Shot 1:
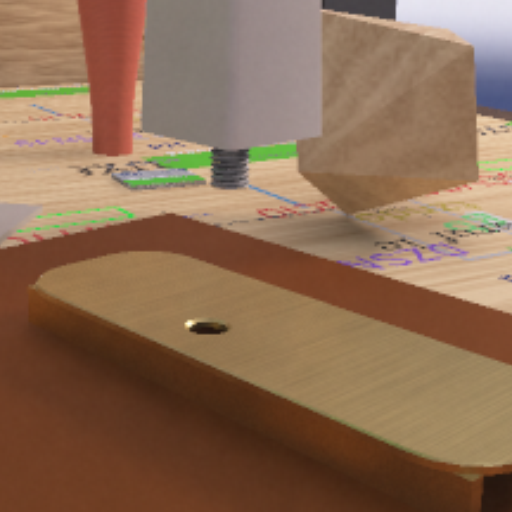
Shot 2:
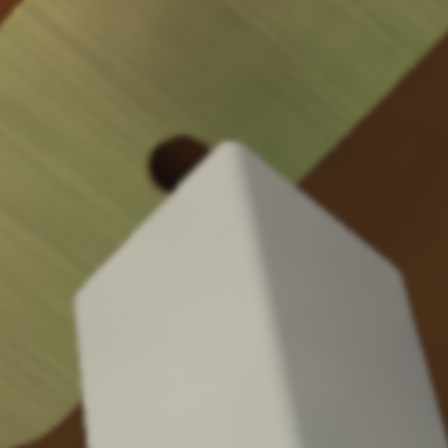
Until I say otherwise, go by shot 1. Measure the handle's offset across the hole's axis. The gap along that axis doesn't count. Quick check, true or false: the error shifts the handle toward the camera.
True

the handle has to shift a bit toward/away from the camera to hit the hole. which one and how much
away, 3.8 mm

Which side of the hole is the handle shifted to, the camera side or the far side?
The camera side, 3.8 mm.

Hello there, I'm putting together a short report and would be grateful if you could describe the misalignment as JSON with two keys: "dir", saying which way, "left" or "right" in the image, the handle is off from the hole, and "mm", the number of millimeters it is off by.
{"dir": "right", "mm": 3.7}
